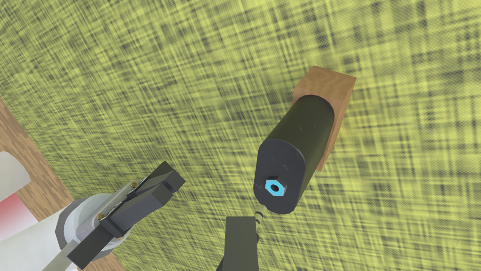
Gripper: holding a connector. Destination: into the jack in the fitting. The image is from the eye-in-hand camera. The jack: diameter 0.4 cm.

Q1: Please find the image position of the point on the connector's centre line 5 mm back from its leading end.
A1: (258, 216)
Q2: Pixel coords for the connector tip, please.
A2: (263, 206)
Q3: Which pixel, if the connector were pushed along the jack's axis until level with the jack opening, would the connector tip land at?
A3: (275, 188)
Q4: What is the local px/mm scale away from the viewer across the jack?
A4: 1.6
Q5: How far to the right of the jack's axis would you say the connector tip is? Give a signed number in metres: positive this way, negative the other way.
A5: 0.0002
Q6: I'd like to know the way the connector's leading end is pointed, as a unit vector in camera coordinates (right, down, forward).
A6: [0.43, -0.58, 0.69]
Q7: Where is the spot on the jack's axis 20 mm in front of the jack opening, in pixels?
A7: (253, 221)
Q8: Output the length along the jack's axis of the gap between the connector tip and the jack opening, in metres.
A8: 0.0116 m
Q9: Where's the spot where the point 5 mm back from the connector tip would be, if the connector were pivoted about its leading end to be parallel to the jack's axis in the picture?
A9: (257, 215)
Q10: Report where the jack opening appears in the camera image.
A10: (274, 188)
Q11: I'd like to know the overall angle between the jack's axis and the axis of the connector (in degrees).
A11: 4°
